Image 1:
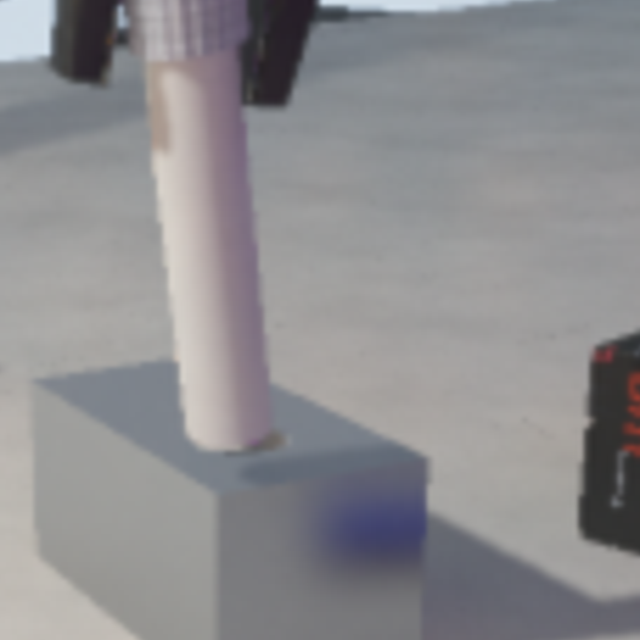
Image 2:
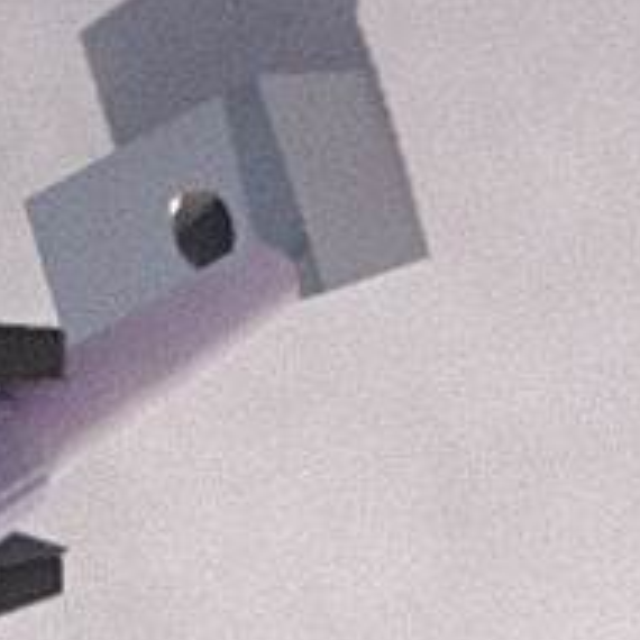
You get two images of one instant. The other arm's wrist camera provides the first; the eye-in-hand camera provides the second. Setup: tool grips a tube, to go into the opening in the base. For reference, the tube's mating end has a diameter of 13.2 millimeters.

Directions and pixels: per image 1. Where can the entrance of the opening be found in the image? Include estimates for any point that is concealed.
x=242, y=437
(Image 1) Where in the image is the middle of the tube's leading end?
x=230, y=432
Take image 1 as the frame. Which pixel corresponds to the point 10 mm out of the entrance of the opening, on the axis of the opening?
x=243, y=380
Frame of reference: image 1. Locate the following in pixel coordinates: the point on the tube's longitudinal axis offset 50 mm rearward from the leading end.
x=197, y=121
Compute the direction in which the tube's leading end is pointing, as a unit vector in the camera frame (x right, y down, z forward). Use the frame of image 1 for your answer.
[0.18, 0.85, 0.49]
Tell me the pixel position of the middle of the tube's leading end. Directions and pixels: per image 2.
x=265, y=280
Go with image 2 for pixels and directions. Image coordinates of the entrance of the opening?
x=201, y=229
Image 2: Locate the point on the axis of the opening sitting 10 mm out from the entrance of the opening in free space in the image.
x=162, y=238
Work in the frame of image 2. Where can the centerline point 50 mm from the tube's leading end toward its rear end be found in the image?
x=60, y=413
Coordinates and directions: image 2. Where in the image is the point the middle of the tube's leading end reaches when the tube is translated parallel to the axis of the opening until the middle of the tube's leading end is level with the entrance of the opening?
x=294, y=271
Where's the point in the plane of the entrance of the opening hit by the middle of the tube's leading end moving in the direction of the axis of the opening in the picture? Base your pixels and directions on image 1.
x=230, y=480
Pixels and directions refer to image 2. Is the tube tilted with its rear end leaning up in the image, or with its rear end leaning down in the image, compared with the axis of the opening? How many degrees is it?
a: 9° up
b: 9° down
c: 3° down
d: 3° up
b
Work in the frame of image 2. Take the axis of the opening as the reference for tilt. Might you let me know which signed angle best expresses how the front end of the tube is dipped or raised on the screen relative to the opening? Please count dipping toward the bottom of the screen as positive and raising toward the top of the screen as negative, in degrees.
-9°
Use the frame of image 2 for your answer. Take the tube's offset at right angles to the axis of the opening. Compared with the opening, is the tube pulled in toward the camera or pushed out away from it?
Pulled in
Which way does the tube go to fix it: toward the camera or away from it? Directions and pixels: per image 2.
Away from the camera, 19 mm.
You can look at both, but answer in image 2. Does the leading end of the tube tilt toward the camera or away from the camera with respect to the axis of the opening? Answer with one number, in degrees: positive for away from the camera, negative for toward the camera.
7
